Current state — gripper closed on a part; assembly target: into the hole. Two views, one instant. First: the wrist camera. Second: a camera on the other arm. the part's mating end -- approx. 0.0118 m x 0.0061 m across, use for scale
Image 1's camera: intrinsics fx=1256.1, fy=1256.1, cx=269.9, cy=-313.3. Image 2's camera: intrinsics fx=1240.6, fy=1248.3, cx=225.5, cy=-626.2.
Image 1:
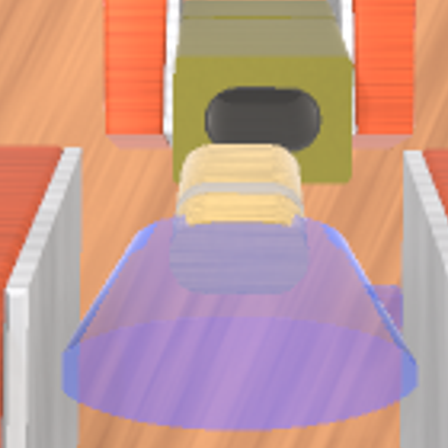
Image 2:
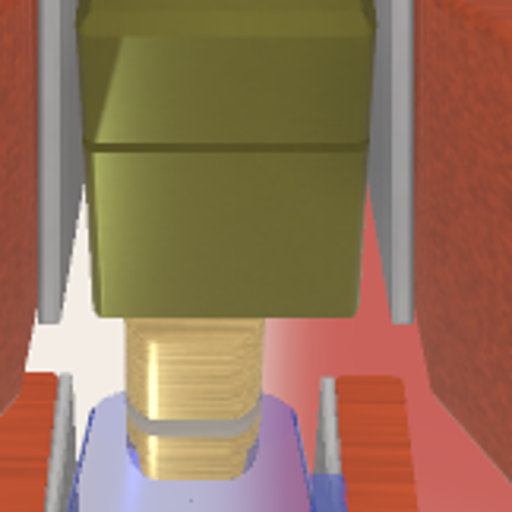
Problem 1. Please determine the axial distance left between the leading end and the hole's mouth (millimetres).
11.9
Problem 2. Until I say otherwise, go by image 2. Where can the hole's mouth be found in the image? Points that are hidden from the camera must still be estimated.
[225, 221]
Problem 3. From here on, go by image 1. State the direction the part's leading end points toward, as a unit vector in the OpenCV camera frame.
[-0.02, 0.02, 1.00]
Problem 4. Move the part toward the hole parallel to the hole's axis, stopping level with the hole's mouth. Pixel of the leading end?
[239, 134]
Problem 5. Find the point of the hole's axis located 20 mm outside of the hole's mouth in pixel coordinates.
[269, 187]
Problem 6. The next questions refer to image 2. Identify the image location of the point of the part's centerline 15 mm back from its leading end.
[193, 408]
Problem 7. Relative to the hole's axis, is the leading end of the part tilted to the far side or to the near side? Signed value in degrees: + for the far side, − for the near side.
-1
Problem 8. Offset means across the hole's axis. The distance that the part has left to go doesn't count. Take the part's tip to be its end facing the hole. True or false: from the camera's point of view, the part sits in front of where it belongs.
False
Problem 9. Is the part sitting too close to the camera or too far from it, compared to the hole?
Too far
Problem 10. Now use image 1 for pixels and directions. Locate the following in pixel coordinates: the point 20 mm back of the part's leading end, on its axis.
[238, 261]
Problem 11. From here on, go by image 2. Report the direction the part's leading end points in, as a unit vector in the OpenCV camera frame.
[0.02, -0.92, -0.39]
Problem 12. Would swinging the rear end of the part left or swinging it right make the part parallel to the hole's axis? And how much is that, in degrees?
1° right
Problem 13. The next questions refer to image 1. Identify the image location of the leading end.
[240, 173]
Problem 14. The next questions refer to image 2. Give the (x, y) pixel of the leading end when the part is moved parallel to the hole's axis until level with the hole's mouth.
[193, 201]
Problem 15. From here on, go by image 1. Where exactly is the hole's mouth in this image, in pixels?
[262, 120]
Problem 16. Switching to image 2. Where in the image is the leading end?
[194, 299]
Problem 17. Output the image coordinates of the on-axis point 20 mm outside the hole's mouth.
[225, 381]
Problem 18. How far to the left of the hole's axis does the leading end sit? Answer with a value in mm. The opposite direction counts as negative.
2.5
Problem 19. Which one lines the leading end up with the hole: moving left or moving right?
right
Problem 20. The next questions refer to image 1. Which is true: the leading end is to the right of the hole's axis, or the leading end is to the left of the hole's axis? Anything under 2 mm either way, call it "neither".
left
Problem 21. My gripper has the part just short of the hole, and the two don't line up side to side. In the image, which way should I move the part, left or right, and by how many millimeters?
Right, 2.7 mm
